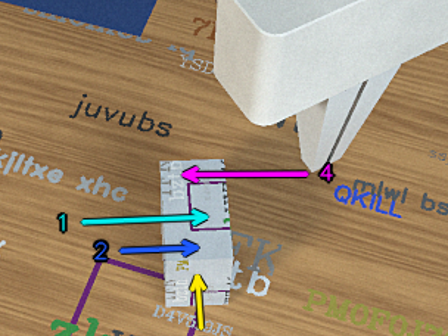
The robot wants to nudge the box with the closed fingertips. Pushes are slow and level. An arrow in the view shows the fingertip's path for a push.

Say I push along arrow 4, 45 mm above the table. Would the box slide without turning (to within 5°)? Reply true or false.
false

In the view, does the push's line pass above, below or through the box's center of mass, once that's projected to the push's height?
Above it

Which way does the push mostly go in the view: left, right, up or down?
left

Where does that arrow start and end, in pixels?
From (306, 173) to (184, 174)
